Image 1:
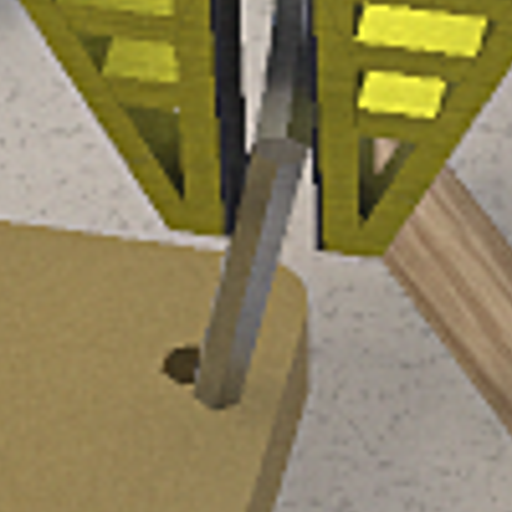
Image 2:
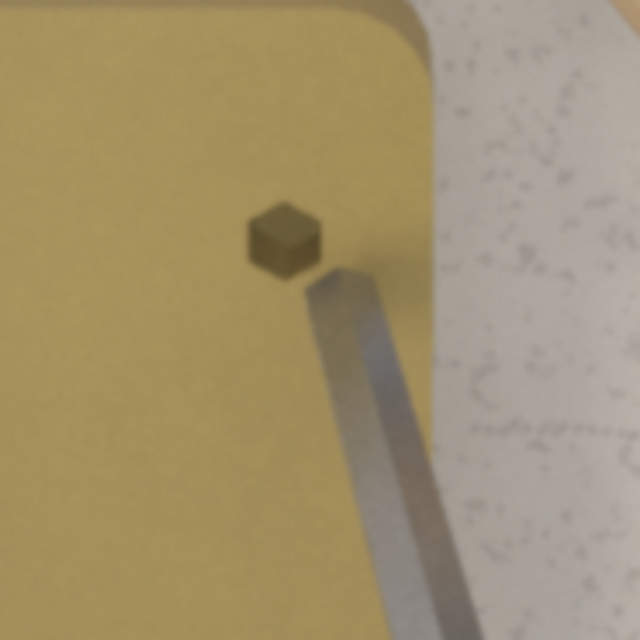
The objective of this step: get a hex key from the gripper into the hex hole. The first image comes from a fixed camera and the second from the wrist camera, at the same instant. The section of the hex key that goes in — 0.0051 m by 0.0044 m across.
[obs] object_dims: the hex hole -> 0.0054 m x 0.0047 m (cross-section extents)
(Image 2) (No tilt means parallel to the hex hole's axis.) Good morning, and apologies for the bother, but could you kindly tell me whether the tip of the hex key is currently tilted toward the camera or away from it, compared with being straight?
Toward
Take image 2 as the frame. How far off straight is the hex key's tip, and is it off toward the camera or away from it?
16°, toward the camera
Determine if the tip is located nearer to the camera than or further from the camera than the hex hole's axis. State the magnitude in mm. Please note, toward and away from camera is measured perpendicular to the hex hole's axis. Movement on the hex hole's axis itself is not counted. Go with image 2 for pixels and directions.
2.6 mm further
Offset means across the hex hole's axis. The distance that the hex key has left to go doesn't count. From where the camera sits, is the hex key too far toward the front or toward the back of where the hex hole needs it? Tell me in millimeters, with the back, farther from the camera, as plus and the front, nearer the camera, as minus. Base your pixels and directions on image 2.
+2.6 mm
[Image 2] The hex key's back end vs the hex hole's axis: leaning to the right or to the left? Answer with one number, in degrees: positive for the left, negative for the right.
-15
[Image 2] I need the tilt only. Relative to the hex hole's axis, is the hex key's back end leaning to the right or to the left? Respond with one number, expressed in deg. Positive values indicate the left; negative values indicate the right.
-15
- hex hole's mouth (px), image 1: (188,365)
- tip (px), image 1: (217,388)
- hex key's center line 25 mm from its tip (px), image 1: (245,277)
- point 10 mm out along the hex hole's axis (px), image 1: (184,289)
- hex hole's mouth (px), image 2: (284,241)
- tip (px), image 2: (339,294)
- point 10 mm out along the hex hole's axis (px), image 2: (273,302)
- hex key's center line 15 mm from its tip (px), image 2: (387,464)
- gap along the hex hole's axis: 0.9 mm
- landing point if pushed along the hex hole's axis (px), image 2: (340,289)
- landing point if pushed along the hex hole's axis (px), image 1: (217,394)
